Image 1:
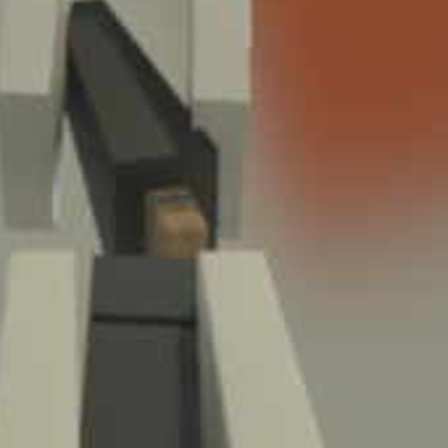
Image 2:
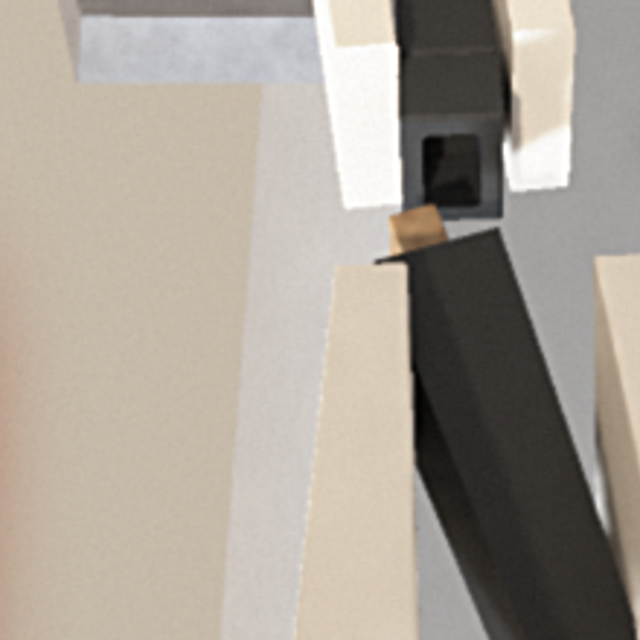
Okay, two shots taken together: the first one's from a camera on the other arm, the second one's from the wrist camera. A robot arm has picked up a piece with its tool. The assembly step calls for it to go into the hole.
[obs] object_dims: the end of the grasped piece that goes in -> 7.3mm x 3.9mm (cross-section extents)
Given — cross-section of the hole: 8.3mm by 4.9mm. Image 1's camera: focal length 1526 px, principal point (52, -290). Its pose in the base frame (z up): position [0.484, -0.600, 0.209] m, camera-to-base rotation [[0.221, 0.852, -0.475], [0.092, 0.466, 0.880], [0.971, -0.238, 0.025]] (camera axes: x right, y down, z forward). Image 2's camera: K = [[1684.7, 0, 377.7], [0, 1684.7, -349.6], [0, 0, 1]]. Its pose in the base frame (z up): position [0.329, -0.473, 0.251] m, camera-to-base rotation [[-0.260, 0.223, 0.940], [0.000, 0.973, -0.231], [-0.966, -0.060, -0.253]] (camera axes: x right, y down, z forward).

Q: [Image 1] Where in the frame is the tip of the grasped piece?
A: (185, 265)
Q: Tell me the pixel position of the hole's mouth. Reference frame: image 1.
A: (144, 311)
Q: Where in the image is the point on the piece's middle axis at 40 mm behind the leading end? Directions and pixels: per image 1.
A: (85, 48)
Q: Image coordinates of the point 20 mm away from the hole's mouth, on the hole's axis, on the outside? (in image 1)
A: (148, 162)
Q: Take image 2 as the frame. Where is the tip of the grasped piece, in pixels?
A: (411, 238)
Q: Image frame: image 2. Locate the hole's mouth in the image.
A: (452, 171)
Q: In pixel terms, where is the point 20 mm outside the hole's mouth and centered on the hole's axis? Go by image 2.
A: (466, 379)
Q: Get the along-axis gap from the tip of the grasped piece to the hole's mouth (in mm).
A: 6 mm
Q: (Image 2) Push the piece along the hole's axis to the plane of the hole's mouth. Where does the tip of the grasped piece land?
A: (409, 177)
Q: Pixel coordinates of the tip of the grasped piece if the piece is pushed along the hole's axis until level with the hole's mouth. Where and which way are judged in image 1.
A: (186, 317)
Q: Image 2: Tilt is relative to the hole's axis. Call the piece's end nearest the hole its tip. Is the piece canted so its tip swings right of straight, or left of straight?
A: Left
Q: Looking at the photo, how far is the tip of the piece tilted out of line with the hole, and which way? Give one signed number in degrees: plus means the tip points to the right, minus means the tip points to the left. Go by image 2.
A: -16°
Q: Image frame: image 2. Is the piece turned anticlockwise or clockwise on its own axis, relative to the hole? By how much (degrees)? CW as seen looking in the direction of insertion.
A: 0°
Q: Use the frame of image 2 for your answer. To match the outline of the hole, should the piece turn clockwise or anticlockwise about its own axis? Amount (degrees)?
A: 0°
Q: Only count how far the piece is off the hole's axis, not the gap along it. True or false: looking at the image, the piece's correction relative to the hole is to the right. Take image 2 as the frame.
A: True
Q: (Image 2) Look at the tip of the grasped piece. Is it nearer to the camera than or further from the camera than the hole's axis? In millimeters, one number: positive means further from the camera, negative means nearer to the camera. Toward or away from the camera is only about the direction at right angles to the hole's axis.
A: 0
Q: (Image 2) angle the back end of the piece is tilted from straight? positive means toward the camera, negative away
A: -5°
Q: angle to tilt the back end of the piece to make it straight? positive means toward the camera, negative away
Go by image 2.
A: +5°
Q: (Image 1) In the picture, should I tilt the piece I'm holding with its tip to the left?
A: Yes
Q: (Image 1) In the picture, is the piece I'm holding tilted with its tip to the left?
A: No
